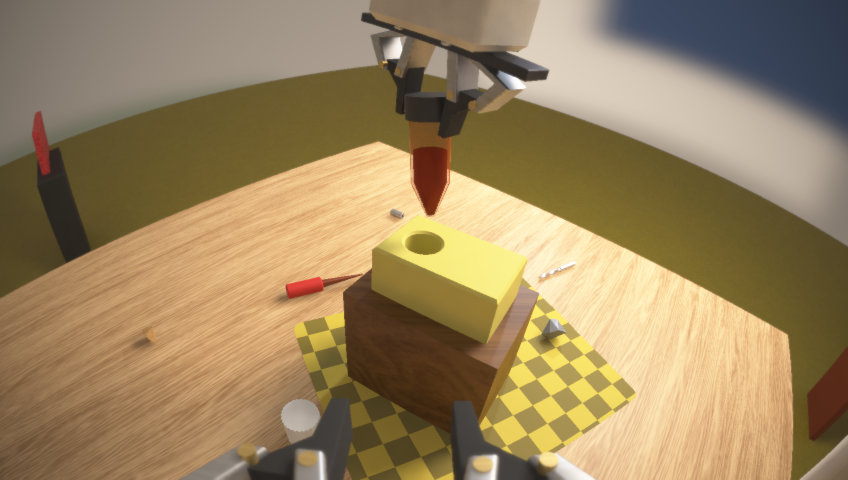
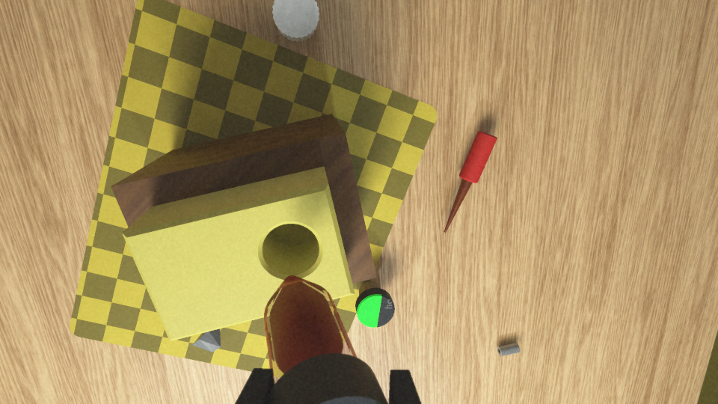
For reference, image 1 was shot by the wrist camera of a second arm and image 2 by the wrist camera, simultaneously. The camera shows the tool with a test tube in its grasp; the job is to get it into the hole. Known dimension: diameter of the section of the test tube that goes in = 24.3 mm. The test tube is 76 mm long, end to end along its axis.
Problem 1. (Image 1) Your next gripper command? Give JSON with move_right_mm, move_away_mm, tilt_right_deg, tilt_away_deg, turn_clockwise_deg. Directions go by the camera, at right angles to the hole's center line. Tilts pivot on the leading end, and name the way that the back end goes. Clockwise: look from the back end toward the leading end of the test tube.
{"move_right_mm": -2.5, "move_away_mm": -3.9, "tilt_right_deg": 6, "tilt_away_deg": -6, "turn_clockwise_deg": 0}
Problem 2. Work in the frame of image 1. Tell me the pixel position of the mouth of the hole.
[423, 242]
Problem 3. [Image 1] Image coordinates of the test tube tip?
[430, 214]
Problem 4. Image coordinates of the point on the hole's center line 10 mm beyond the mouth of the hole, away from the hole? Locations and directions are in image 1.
[424, 229]
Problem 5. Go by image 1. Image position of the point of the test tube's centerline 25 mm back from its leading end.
[430, 177]
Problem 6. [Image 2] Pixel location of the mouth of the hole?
[290, 251]
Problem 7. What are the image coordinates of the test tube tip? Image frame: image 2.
[291, 282]
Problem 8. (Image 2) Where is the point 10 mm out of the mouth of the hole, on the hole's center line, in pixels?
[290, 261]
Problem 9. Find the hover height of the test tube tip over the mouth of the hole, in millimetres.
19
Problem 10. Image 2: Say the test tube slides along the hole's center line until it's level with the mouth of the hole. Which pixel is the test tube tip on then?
[292, 261]
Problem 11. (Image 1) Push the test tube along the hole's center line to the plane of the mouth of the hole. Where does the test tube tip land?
[427, 239]
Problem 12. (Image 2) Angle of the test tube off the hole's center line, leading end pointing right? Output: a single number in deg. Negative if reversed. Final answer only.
-9
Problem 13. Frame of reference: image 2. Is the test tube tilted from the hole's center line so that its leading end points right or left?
left
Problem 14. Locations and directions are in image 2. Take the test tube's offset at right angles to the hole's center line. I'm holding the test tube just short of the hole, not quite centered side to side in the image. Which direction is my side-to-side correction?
Leftward.
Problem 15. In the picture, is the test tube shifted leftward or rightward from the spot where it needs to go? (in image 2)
It's shifted rightward.
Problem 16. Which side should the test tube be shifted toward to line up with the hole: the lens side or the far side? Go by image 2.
the lens side
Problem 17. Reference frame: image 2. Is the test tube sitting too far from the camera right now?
Yes
